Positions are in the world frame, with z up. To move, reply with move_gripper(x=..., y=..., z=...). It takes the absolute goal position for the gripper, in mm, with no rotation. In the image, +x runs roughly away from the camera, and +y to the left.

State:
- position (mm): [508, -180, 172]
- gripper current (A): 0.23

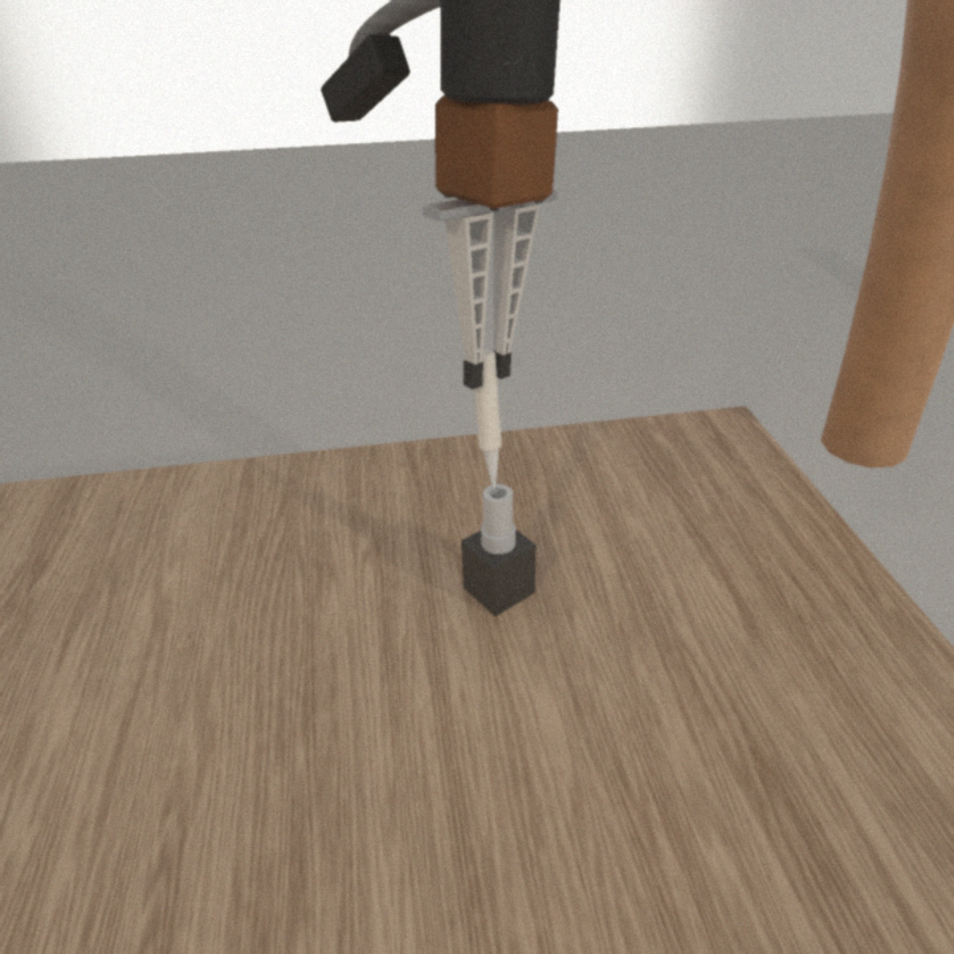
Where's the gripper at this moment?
[508, -180, 172]

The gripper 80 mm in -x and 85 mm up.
move_gripper(x=428, y=-180, z=257)
